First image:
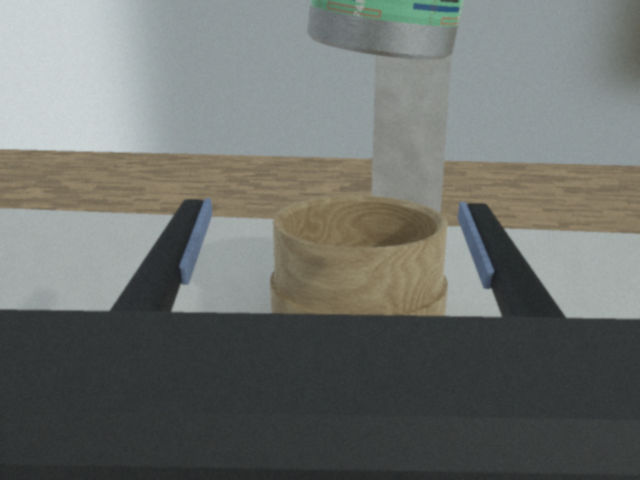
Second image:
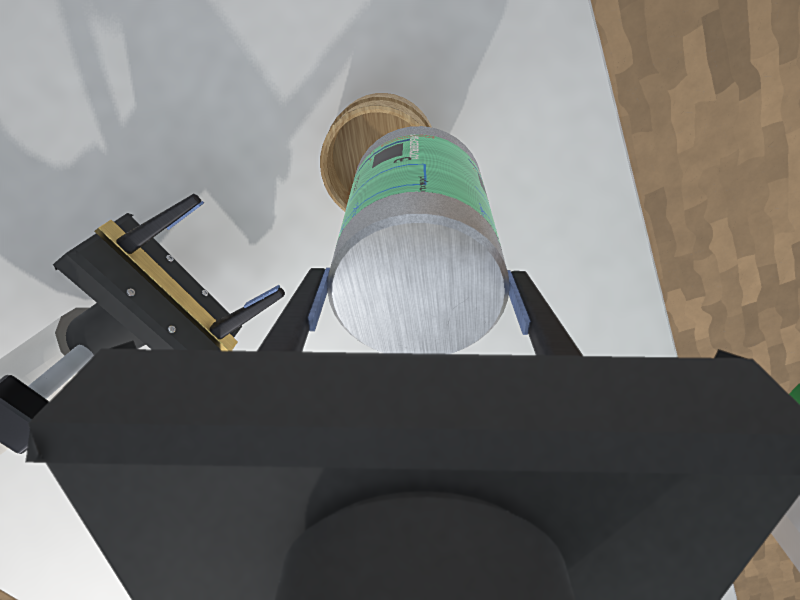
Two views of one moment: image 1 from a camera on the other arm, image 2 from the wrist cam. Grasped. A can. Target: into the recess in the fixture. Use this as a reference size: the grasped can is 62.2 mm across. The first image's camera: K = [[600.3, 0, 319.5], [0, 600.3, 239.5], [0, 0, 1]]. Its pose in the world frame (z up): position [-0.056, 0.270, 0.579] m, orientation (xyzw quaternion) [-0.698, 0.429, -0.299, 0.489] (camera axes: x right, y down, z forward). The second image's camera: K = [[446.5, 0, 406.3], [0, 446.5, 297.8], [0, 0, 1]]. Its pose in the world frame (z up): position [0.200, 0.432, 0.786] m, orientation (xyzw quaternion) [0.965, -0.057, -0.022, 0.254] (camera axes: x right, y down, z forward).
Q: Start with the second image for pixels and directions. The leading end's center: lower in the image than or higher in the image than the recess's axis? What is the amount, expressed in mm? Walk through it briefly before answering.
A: Leading end at (417, 189), recess at (378, 168)
Gap along the axis ≈ 69.4 mm
Pushed straight in, it lands at (416, 158)
Its miss has a component of 10.3 px up in the image
Scale that way ≈ 1.62 px/mm
Offset = 10.3 / 1.62 = 6.4 mm
Answer: higher, 6.4 mm
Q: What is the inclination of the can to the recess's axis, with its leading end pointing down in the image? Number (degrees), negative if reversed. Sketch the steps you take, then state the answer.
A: Leading end at (417, 189)
50 mm back along its center line: (417, 242)
If it were straight, that would be at (418, 225)
The difference has a component of 18.1 px down in the image
At about 2.36 px/mm, that's 18.1 / 2.36 = 7.7 mm
Its rear end leans asin(7.7 / 50) = 9° that way, so its leading end points up in the image
Answer: -9
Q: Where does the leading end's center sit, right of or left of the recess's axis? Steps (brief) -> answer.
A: Leading end at (417, 189), recess at (378, 168)
Gap along the axis ≈ 69.4 mm
Pushed straight in, it lands at (416, 158)
Its miss has a component of 38.6 px right
Scale that way ≈ 1.59 px/mm
Offset = 38.6 / 1.59 = 24.3 mm
Answer: right
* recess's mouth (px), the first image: (359, 218)
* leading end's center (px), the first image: (378, 46)
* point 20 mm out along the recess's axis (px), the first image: (360, 172)
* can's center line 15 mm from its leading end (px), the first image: (384, 8)
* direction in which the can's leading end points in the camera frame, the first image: [-0.12, 0.90, 0.43]
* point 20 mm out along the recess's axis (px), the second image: (376, 176)
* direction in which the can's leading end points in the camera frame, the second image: [0.02, -0.62, 0.78]
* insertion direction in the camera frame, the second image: [0.01, -0.49, 0.87]
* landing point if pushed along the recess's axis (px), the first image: (374, 202)
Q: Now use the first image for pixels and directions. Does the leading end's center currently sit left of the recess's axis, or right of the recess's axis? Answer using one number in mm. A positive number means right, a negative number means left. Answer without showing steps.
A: 6.4
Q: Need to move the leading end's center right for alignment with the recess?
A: no
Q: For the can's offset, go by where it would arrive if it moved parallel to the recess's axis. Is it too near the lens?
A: No
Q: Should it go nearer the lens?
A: Yes
